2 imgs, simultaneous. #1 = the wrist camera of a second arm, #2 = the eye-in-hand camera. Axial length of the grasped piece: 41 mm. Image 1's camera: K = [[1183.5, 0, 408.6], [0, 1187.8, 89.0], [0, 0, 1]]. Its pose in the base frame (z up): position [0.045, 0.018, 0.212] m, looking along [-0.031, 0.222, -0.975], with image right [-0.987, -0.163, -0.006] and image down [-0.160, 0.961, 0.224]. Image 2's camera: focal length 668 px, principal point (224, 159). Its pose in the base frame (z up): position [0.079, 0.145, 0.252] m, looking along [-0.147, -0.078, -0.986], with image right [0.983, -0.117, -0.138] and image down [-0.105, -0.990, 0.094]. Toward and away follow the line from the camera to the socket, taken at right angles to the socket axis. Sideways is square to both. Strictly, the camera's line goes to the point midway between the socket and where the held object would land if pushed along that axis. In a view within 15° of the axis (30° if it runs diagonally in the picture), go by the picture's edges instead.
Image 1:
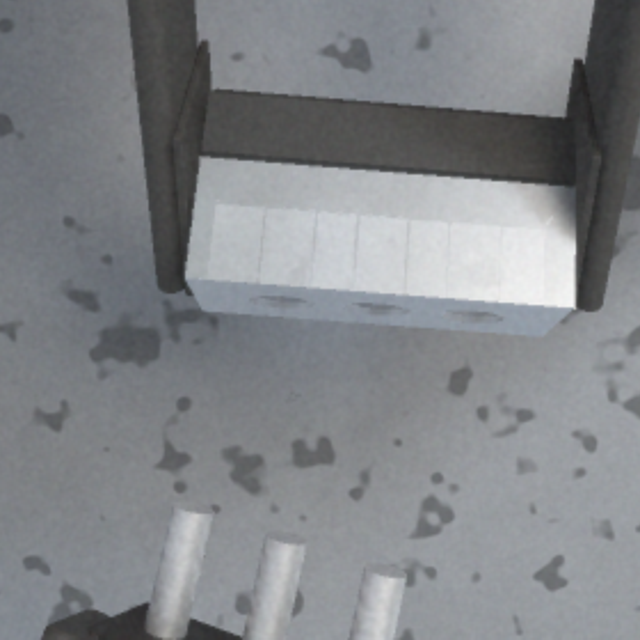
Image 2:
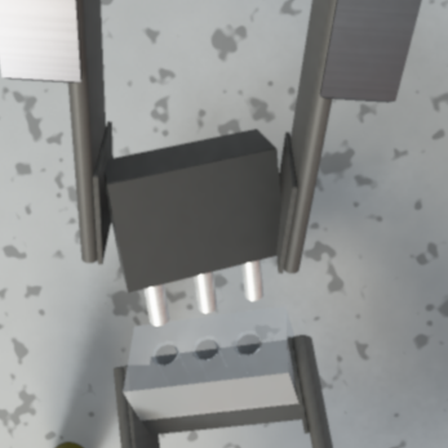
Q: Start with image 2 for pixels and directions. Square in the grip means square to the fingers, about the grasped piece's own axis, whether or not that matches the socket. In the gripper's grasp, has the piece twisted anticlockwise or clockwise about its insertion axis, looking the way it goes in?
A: Anticlockwise
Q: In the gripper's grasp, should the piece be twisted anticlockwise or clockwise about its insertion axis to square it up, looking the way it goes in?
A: Clockwise
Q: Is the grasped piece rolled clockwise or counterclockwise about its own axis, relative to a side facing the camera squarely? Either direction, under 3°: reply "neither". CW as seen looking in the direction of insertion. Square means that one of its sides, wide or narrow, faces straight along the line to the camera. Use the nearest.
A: counterclockwise
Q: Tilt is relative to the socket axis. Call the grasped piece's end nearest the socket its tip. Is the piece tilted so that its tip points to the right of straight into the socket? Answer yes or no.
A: no
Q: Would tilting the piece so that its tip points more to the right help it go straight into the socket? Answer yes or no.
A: yes
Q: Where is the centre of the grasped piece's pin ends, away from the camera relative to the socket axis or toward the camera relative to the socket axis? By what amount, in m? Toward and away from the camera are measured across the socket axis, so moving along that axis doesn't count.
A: toward, 0.0111 m
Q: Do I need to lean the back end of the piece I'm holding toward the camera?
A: Yes.
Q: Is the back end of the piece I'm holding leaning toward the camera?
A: No.
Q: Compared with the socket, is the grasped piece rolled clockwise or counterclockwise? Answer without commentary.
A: counterclockwise
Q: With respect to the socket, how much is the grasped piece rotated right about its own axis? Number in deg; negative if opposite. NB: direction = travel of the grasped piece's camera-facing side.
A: 21
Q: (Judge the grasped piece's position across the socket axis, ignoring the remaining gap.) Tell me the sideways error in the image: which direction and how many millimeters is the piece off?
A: Right, 4.6 mm
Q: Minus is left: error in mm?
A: 4.6 mm
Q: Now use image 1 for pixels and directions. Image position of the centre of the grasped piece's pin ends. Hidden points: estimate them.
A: (286, 538)
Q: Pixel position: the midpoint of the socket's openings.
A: (377, 309)
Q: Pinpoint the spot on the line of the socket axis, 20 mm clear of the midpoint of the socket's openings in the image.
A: (364, 476)
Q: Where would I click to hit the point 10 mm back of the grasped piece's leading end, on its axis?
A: (266, 630)
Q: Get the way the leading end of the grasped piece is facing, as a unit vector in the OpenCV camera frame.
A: [0.21, -0.97, 0.12]
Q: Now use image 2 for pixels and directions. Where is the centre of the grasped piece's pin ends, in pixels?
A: (207, 307)
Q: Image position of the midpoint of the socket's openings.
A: (206, 348)
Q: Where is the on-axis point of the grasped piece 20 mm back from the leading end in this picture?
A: (198, 236)
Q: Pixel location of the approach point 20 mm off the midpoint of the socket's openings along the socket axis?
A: (186, 303)
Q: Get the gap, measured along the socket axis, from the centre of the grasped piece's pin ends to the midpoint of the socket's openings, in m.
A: 0.0275 m
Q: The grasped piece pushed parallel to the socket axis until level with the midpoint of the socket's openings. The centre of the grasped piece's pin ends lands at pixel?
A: (234, 371)
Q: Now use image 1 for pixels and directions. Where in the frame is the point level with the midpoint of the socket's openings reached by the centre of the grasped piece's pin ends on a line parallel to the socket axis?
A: (309, 291)
